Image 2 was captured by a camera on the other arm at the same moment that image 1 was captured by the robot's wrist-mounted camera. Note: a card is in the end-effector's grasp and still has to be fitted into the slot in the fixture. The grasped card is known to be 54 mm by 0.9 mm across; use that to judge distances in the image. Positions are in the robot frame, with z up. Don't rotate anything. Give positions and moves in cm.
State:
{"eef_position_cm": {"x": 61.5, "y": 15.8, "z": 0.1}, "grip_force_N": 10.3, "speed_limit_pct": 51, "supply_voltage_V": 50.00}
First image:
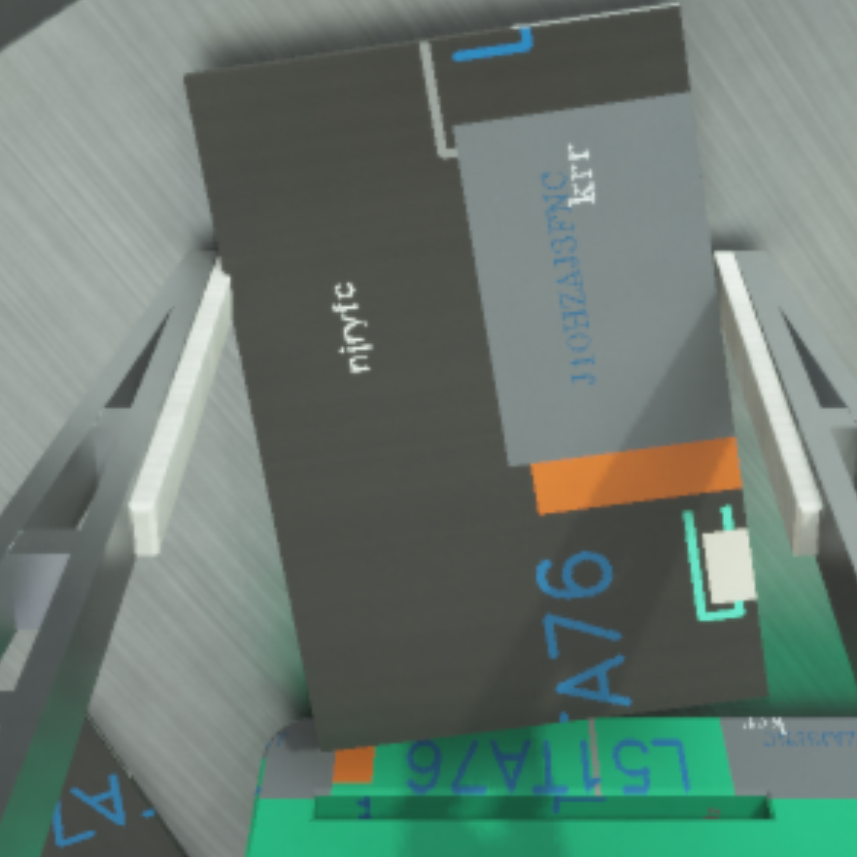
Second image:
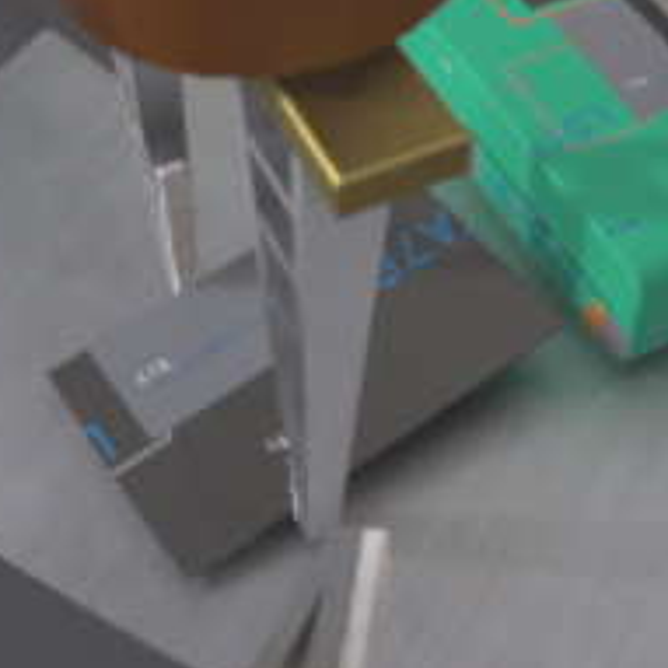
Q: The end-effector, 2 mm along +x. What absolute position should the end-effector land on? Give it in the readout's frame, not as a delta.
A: {"x": 61.7, "y": 15.8, "z": 0.1}
